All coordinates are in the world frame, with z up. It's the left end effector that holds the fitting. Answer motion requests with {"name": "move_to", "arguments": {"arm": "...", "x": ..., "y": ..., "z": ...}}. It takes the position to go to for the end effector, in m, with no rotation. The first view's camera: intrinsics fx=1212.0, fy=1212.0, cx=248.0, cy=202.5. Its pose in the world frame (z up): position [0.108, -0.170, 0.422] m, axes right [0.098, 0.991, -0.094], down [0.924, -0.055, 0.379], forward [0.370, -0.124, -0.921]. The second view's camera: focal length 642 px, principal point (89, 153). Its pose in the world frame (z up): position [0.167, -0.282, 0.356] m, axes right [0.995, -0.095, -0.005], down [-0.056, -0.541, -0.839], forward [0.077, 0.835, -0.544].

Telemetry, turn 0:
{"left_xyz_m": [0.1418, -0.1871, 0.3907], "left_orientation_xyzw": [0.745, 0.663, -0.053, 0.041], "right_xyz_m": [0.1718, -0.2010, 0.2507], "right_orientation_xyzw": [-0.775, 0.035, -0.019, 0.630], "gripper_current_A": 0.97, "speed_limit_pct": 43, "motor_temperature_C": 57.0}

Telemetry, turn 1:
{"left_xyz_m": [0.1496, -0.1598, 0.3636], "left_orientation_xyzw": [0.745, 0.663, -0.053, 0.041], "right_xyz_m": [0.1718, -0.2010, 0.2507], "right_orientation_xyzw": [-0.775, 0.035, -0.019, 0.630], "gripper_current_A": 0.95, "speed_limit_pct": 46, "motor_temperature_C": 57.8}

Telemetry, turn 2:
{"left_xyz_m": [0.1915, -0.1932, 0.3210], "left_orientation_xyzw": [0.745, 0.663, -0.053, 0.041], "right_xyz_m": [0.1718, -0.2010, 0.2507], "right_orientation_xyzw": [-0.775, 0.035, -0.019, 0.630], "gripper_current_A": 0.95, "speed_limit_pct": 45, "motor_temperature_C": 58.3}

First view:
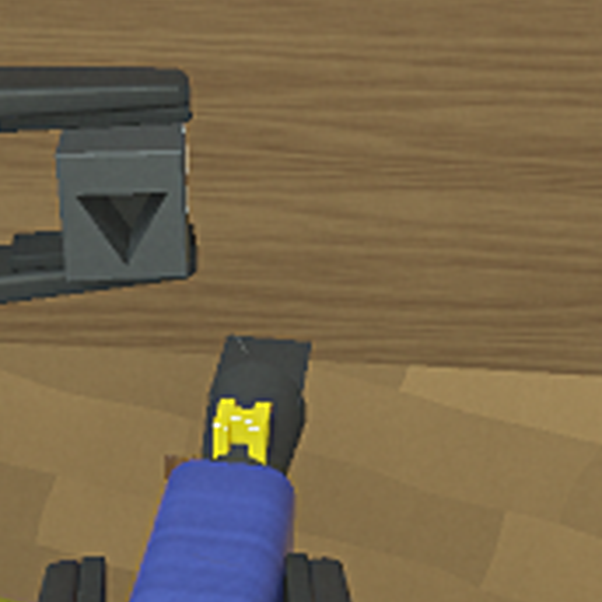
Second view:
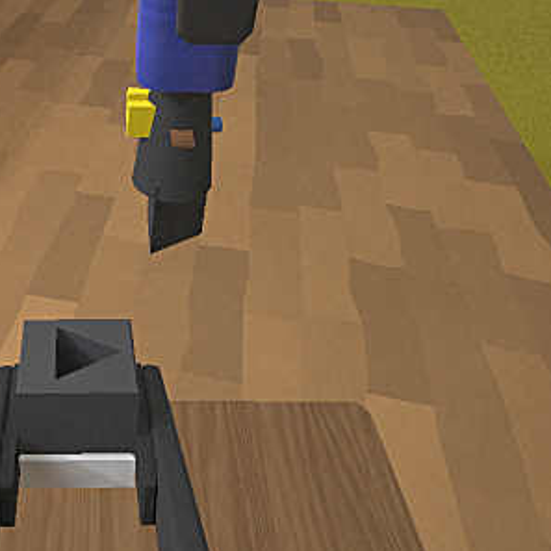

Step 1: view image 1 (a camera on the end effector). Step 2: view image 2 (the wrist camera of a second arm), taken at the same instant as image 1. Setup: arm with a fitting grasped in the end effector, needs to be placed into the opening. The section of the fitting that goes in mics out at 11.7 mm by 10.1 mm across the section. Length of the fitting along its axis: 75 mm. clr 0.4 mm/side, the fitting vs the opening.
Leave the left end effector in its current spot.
{"name": "move_to", "arguments": {"arm": "left", "x": 0.1915, "y": -0.1932, "z": 0.3210}}
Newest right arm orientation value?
[-0.775, 0.035, -0.019, 0.630]
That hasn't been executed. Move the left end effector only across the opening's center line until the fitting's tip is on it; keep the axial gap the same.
{"name": "move_to", "arguments": {"arm": "left", "x": 0.1731, "y": -0.2113, "z": 0.3239}}
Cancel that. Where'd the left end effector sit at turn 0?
[0.1418, -0.1871, 0.3907]
